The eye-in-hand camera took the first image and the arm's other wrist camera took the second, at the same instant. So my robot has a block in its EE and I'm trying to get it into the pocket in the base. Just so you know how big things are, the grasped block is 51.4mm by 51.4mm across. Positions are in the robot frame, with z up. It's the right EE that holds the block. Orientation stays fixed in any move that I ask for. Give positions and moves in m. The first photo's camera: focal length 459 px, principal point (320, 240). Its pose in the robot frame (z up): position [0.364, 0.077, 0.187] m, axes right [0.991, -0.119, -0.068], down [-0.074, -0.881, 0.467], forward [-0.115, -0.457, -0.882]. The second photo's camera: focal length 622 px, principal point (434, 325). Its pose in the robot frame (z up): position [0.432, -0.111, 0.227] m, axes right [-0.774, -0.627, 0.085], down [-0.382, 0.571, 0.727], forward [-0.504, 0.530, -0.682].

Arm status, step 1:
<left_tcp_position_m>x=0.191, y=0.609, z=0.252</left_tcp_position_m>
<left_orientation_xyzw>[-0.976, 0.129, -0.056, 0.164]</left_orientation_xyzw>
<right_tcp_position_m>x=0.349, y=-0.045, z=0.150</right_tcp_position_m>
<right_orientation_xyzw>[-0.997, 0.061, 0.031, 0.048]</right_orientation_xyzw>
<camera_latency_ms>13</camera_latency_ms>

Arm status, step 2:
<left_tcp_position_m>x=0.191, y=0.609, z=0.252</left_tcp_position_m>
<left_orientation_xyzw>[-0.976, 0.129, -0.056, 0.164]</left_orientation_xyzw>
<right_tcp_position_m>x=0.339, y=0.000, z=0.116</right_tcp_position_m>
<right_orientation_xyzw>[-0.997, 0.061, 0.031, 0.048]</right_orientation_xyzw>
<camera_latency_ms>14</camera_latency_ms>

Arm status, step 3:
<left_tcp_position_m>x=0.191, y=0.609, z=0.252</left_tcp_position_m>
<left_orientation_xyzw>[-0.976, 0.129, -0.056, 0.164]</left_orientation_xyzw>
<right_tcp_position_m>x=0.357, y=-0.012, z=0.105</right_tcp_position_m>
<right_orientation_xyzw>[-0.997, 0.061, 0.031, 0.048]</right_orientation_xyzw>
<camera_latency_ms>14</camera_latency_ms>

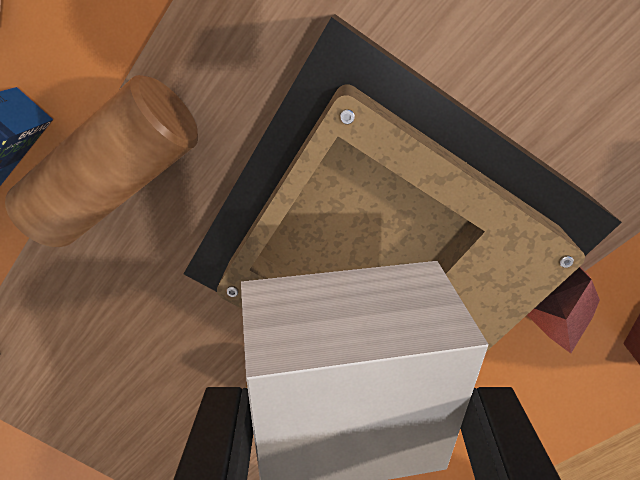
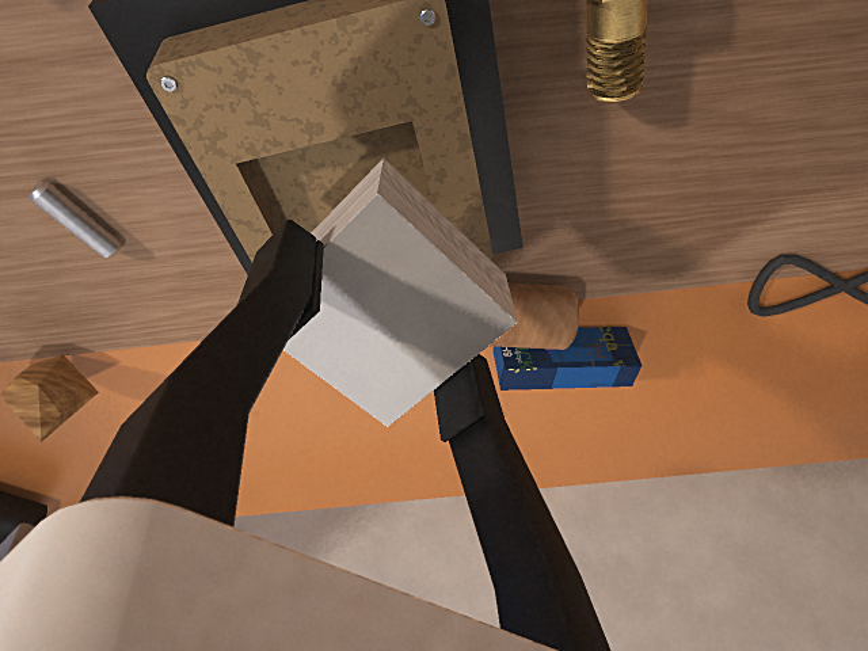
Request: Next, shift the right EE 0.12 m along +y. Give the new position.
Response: x=0.357, y=0.108, z=0.105

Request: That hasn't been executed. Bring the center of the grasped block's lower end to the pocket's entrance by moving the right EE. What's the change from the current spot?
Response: x=0.008, y=0.009, z=-0.034

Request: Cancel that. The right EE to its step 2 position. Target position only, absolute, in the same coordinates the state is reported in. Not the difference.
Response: x=0.339, y=0.000, z=0.116

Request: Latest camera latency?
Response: 14 ms
